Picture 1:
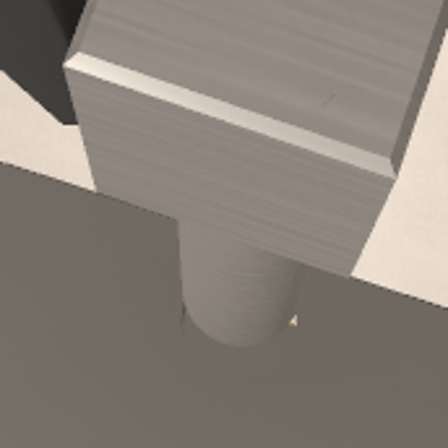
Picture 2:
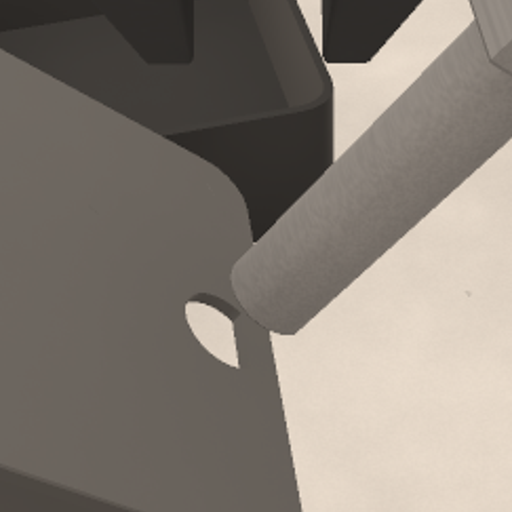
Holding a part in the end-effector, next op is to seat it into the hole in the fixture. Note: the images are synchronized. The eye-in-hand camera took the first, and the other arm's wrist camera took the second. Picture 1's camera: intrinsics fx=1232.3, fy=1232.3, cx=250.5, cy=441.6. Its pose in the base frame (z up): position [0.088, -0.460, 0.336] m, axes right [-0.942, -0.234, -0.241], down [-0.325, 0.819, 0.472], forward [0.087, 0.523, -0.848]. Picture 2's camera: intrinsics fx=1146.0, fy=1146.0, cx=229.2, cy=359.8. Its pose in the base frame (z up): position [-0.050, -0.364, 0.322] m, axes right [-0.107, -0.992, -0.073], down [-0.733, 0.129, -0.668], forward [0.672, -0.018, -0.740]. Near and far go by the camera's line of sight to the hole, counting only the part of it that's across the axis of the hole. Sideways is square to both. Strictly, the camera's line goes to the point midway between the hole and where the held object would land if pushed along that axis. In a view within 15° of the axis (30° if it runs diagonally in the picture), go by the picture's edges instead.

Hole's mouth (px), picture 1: (238, 320)
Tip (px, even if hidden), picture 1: (241, 289)
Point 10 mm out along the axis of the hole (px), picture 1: (236, 302)
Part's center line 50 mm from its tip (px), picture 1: (255, 187)
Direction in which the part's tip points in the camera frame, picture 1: [-0.04, 0.12, 0.99]
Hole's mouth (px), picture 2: (223, 330)
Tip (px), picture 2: (266, 299)
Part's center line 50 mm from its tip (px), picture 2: (435, 137)
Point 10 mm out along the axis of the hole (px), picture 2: (253, 300)
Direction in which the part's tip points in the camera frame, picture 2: [-0.57, 0.54, 0.62]
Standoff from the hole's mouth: 12 mm
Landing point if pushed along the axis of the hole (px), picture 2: (230, 334)
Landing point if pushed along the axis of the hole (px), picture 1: (244, 311)

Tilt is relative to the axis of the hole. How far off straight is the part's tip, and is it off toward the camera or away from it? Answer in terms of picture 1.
5°, away from the camera

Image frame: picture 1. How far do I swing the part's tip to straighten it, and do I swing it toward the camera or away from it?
5°, toward the camera

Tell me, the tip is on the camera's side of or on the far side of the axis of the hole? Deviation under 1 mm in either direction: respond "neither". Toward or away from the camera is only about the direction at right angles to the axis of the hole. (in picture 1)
Far side
